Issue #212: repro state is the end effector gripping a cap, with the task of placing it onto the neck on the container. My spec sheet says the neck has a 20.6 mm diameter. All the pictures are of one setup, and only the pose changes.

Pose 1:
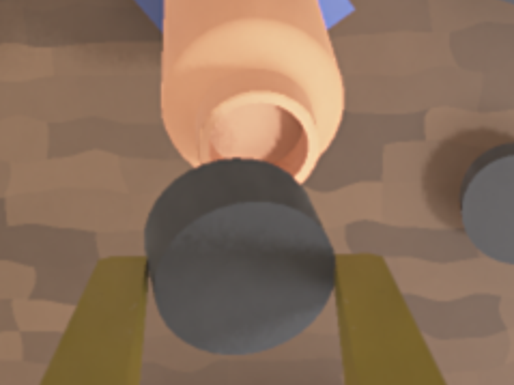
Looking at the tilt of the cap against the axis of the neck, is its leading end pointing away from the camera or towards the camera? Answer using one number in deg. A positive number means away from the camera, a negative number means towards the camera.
-1

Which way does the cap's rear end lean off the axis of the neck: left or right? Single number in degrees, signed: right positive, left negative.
+8
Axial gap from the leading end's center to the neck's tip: 25 mm

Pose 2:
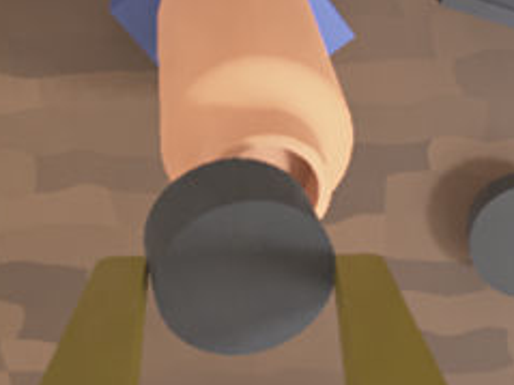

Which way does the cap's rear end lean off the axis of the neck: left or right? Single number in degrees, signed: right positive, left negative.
+7
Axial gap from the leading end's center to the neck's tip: 12 mm

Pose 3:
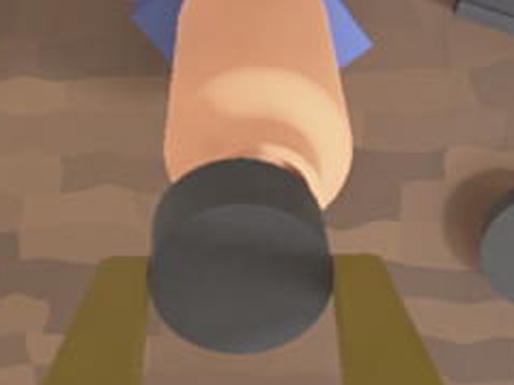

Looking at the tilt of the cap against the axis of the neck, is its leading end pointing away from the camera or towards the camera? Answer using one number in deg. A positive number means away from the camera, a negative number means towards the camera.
-1

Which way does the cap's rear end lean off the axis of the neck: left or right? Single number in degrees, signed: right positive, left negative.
+2
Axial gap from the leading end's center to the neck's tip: 15 mm

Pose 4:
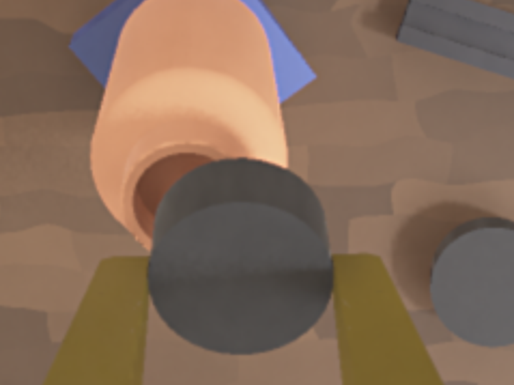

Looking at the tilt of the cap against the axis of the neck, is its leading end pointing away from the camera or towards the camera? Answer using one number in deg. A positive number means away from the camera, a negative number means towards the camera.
-6

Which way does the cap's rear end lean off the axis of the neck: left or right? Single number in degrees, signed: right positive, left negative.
-1
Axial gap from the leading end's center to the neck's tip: 8 mm

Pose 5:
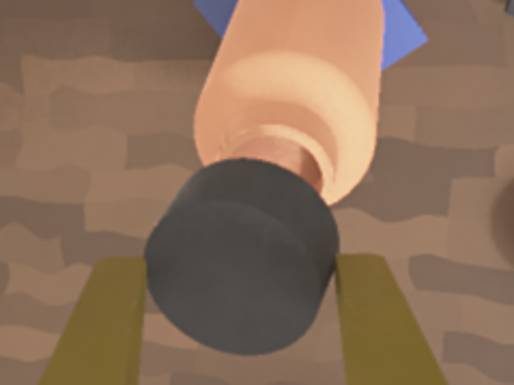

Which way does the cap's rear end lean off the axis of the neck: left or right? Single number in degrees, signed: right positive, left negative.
-8
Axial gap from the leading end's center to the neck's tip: 23 mm

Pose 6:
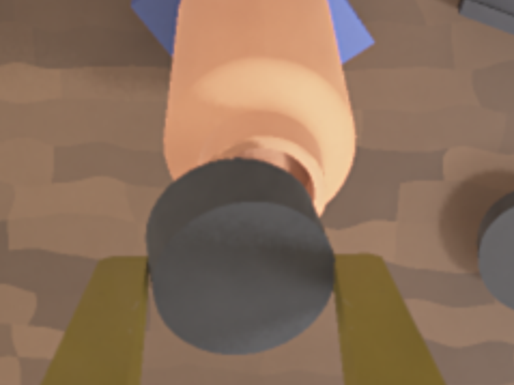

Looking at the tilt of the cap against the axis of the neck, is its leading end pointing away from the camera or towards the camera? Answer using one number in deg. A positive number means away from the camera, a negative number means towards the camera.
0

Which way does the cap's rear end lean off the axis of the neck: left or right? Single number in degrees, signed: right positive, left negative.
+8
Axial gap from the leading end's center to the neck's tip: 13 mm
